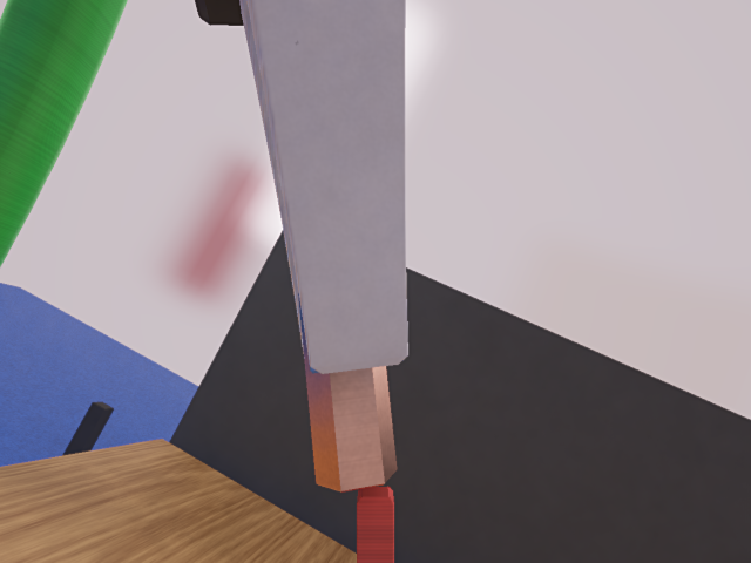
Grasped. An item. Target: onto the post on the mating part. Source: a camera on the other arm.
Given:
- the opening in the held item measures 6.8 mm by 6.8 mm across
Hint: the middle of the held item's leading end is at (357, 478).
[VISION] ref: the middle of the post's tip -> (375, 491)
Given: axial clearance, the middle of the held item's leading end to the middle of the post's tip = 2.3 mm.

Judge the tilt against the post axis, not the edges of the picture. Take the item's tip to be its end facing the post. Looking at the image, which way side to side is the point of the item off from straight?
Right

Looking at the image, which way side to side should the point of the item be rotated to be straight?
Left

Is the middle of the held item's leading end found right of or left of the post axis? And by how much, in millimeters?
left, 3 mm

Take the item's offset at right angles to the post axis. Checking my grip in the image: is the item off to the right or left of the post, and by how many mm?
Left, 3 mm

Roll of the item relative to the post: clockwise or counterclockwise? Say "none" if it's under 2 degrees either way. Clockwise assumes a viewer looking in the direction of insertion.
counterclockwise

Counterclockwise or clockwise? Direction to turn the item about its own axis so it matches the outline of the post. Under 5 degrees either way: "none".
clockwise

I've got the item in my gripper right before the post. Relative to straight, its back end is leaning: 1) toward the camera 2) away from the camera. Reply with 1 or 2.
2

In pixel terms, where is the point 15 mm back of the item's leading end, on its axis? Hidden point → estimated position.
(348, 392)

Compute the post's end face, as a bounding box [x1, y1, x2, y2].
[360, 486, 390, 497]

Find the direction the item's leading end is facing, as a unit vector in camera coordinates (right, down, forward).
[0.11, 0.99, -0.09]

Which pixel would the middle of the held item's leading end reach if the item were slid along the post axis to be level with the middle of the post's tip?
(357, 491)
